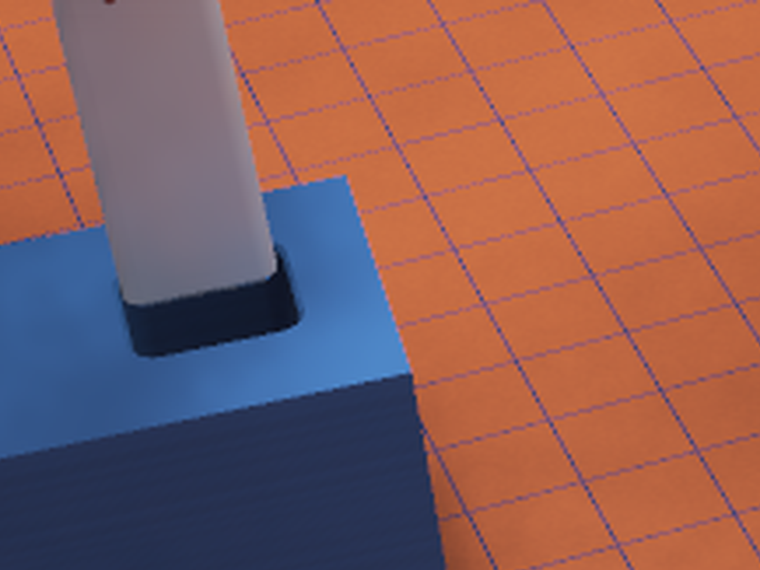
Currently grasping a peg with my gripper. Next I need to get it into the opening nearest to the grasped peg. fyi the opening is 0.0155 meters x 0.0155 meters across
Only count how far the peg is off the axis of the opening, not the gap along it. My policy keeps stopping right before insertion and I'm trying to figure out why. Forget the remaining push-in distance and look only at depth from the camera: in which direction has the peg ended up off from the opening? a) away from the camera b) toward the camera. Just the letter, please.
a
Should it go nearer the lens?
Yes
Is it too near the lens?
No
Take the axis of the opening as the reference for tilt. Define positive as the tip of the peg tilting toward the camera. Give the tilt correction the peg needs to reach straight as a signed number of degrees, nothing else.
-3
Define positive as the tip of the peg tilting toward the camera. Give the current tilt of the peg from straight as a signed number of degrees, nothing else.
3
